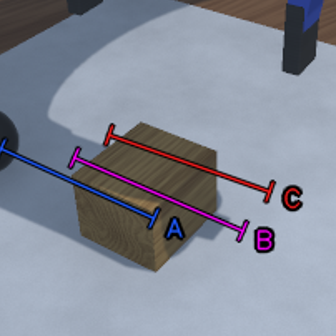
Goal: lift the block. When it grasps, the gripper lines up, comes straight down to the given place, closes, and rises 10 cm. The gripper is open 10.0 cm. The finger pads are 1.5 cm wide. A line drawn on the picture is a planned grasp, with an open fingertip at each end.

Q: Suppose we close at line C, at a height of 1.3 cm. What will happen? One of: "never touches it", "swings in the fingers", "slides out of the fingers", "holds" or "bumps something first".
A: never touches it
